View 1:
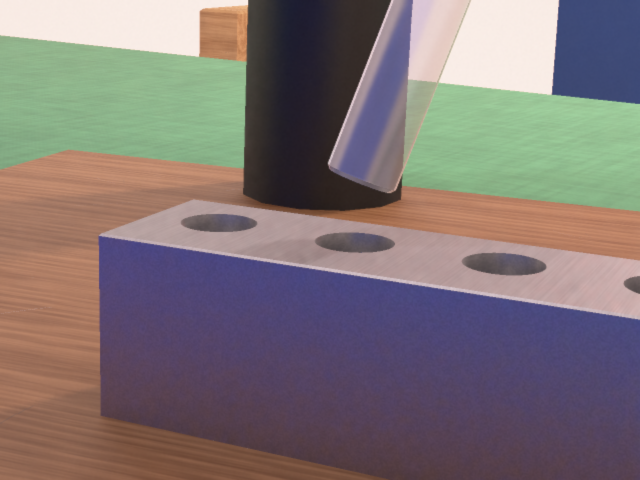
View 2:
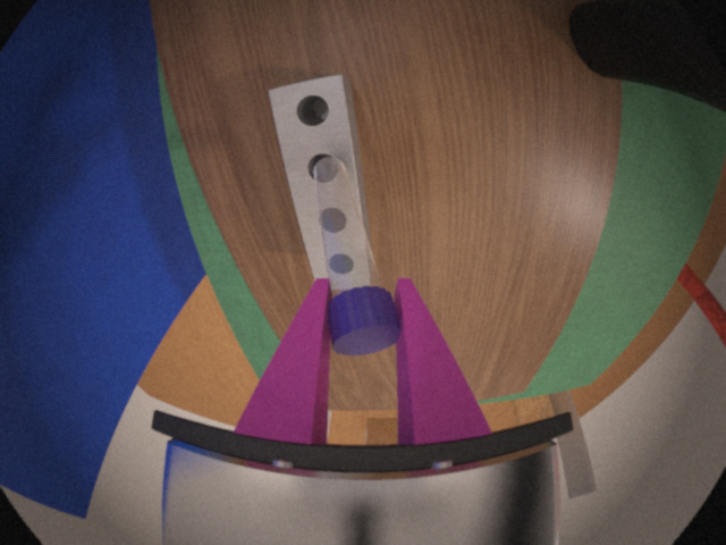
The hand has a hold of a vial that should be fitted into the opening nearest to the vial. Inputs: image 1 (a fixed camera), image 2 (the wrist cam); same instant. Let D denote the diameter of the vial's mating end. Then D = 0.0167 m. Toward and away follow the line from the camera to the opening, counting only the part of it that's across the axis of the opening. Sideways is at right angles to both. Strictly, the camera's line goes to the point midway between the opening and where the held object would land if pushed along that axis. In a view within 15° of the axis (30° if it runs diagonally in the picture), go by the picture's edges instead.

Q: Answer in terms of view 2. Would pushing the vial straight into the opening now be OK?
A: No. Swing the vial's back end 20 degrees to the left and 2 degrees nearer to the camera, pivoting on its tip. Move the vial 3.4 mm to the left and 5.7 mm further from the camera. Then guide it straight in.
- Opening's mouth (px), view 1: [354, 242]
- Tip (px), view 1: [360, 180]
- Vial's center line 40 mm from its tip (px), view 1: [425, 15]
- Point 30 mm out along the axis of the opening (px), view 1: [359, 110]
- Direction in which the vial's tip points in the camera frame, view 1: [-0.36, 0.92, 0.13]
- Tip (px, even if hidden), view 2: [329, 169]
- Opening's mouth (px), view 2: [322, 168]
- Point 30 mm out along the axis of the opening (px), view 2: [311, 185]
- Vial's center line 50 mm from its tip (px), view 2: [342, 231]
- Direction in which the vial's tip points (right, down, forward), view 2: [-0.19, -0.77, 0.61]
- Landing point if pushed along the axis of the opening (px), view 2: [332, 164]
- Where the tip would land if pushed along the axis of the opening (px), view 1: [358, 235]
